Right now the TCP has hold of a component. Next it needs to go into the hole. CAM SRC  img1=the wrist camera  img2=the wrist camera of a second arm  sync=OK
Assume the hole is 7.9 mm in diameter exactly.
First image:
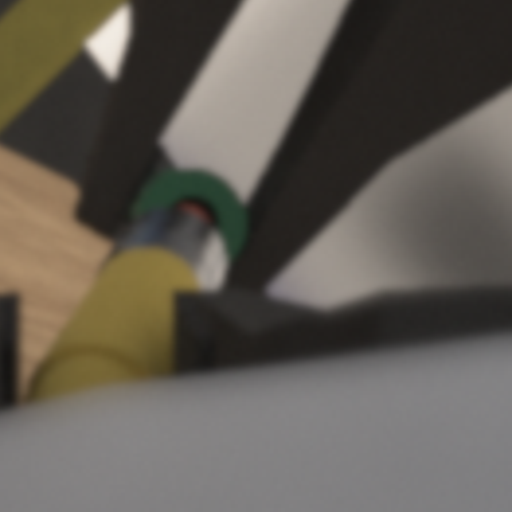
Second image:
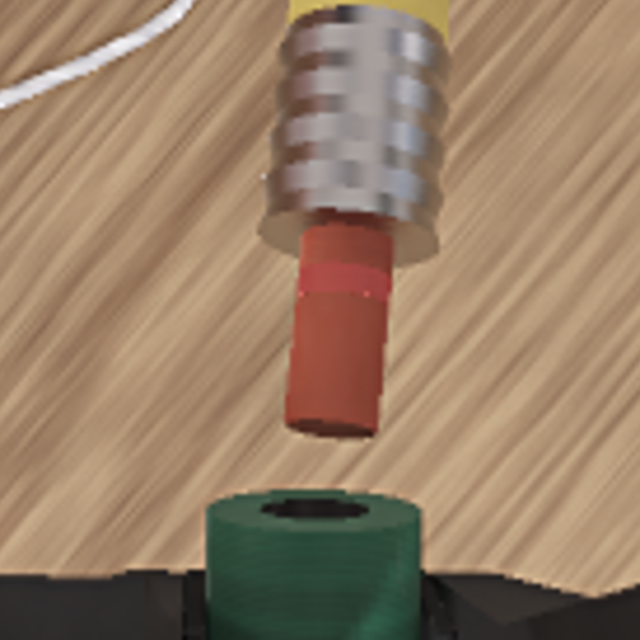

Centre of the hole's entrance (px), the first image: (192, 223)
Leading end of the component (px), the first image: (185, 229)
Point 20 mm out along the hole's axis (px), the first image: (213, 229)
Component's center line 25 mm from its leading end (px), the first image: (156, 286)
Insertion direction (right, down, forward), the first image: [0.04, 0.00, 1.00]
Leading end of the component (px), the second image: (330, 429)
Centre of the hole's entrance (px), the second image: (315, 509)
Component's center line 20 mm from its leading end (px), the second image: (355, 169)
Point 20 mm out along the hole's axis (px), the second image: (318, 226)
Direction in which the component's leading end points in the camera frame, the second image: [-0.11, 0.98, -0.18]
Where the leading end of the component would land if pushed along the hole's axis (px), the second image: (329, 505)
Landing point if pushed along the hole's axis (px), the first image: (180, 227)

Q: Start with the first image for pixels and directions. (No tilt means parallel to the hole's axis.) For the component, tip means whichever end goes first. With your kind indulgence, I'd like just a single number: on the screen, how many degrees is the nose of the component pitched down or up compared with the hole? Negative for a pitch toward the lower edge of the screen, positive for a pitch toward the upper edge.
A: +13°

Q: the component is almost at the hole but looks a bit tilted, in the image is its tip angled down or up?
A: its tip is angled up.

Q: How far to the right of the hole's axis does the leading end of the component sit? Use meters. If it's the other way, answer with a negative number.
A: -0.0017

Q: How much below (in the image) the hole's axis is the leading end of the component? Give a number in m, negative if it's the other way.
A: 0.0007

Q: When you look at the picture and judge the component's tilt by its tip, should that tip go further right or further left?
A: The tip should go further left.

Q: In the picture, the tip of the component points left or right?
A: right
